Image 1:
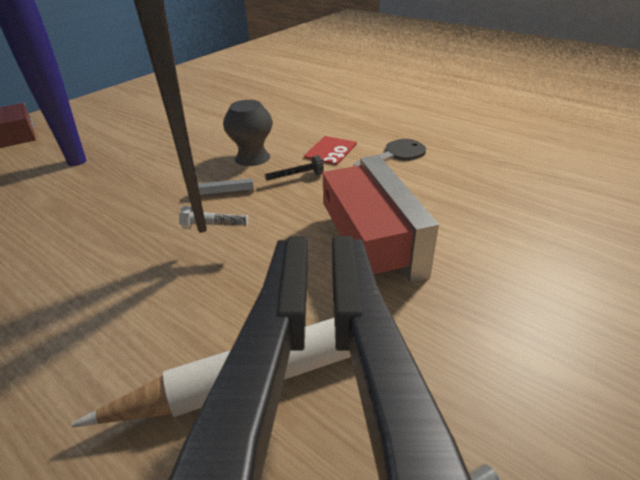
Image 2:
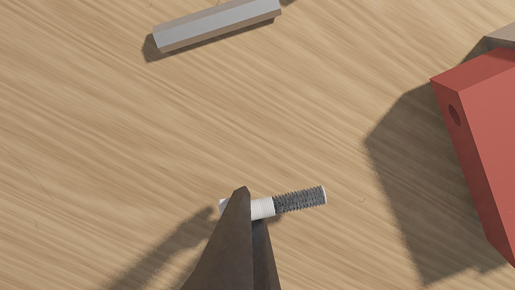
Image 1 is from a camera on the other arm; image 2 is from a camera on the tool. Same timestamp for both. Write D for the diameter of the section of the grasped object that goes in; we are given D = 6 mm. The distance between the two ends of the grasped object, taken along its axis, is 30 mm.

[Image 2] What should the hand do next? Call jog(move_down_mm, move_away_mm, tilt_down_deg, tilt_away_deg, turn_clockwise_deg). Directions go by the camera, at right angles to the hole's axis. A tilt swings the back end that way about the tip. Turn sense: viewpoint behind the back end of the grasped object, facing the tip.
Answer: jog(-5.7, -3.7, 11, 12, 0)
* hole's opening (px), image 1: [328, 195]
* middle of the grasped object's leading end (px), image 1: [247, 221]
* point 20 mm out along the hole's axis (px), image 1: [288, 203]
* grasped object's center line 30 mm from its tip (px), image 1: [182, 217]
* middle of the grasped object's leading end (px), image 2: [323, 194]
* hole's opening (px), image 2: [454, 115]
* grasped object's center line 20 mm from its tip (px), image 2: [256, 209]
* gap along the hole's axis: 41.5 mm
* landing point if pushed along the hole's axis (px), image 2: [460, 135]
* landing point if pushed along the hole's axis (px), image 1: [332, 204]
